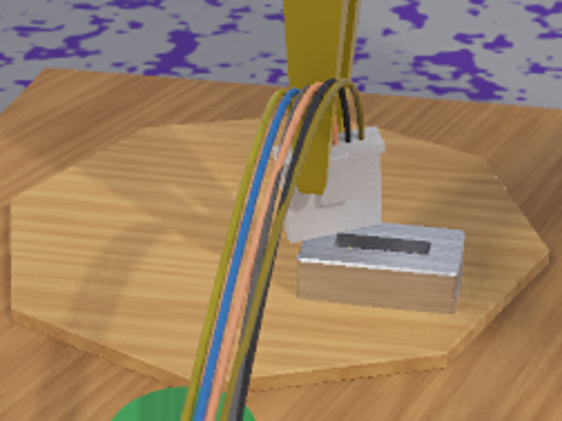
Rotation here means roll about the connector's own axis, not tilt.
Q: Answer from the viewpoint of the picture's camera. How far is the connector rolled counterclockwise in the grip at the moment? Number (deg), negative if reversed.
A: 25
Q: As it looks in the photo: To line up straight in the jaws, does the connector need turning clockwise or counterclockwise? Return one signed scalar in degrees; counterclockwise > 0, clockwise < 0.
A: -25
